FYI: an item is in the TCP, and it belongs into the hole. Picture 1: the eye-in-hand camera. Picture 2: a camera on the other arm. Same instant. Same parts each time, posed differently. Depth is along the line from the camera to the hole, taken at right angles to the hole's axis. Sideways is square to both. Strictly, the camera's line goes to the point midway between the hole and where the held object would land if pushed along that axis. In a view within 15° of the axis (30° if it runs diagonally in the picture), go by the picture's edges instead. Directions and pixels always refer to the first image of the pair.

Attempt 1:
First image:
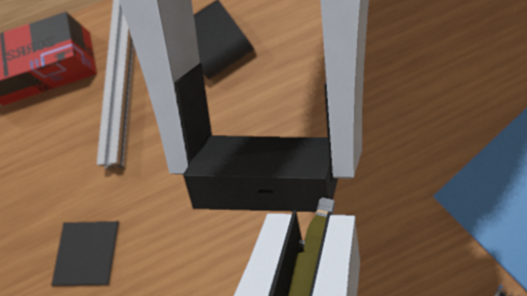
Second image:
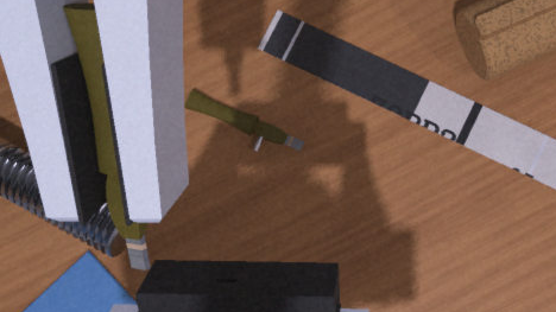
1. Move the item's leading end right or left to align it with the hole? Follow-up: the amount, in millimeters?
left, 16.1 mm
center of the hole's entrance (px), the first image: (265, 191)
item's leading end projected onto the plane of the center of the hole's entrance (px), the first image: (329, 194)
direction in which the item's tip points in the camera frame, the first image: [0.04, -0.57, 0.82]
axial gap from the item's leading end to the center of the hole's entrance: 2.2 mm

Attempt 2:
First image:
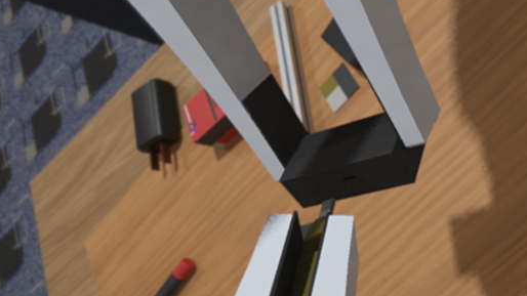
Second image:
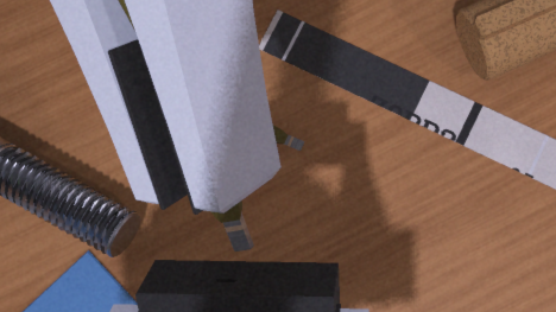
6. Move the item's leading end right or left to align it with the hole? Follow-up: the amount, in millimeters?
right, 2.8 mm
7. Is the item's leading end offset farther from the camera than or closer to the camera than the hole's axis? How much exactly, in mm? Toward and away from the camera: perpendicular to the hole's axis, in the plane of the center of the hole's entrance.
farther, 2.9 mm
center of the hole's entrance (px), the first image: (349, 177)
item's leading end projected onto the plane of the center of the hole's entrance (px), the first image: (337, 180)
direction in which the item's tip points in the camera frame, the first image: [0.05, -0.55, 0.83]
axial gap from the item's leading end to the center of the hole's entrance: 7.4 mm
